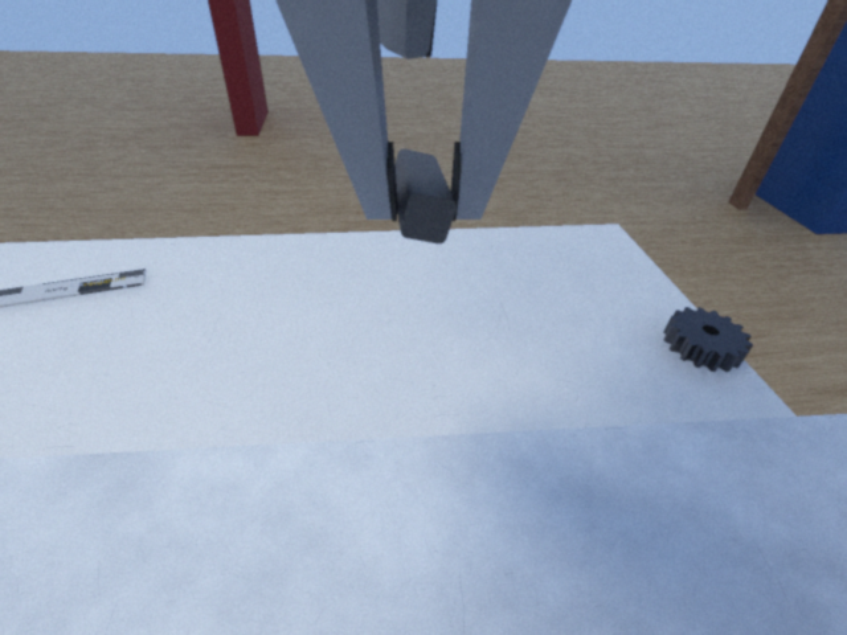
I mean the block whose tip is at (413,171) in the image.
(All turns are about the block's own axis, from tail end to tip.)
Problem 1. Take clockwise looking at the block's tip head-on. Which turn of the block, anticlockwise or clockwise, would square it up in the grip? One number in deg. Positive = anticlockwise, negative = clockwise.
-15
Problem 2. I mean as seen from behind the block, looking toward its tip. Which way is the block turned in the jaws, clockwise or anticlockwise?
Clockwise
